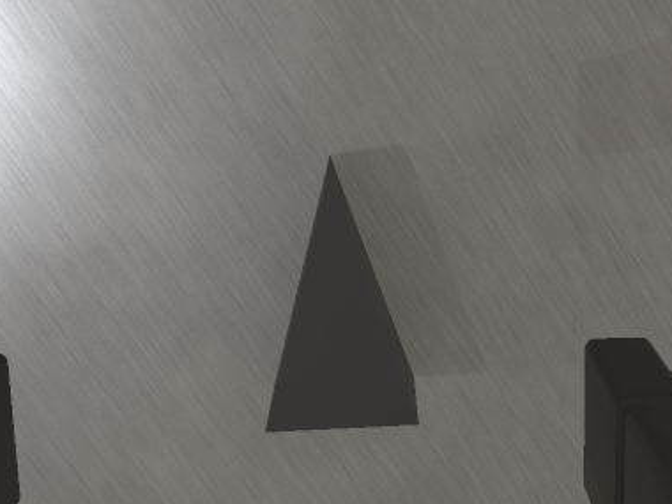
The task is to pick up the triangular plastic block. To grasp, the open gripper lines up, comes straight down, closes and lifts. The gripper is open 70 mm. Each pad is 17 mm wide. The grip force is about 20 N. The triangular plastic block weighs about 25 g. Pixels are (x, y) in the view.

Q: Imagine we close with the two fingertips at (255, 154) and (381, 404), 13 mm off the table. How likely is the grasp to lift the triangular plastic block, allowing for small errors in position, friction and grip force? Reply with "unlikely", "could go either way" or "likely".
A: could go either way
